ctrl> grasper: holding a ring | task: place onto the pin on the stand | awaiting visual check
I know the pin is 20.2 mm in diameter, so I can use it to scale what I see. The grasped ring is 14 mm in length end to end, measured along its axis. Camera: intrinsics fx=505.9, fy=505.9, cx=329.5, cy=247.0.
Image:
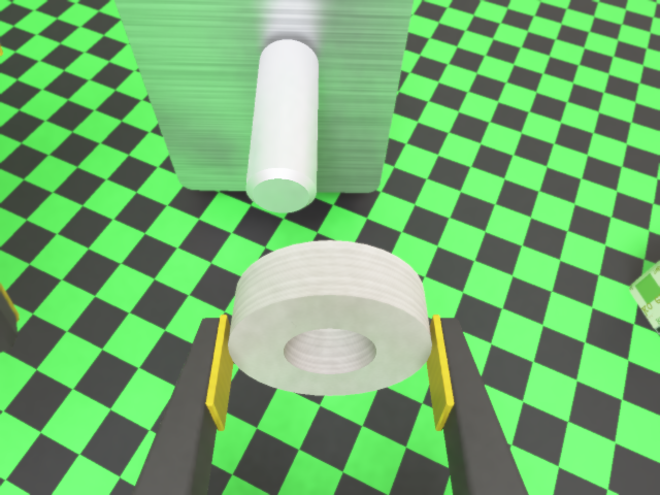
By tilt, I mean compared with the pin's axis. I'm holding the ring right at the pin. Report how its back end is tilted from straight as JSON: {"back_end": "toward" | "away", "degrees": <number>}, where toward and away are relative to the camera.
{"back_end": "toward", "degrees": 9}

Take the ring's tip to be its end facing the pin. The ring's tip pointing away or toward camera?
away

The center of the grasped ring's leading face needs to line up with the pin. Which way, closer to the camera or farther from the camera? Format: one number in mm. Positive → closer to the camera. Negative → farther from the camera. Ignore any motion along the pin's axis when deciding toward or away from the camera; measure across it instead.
-3.7

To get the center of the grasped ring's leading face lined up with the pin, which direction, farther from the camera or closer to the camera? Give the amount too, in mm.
3.7 mm farther

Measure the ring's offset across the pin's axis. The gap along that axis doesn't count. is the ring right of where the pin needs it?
yes

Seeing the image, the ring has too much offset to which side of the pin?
The right
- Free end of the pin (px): [280, 196]
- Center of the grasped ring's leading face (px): [329, 301]
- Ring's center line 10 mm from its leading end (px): [329, 336]
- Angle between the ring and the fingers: 0 degrees
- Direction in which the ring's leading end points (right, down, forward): [0.00, -0.76, 0.65]
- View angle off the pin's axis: 53 degrees
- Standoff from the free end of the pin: 34.1 mm
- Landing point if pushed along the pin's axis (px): [329, 190]
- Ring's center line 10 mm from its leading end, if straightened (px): [330, 339]
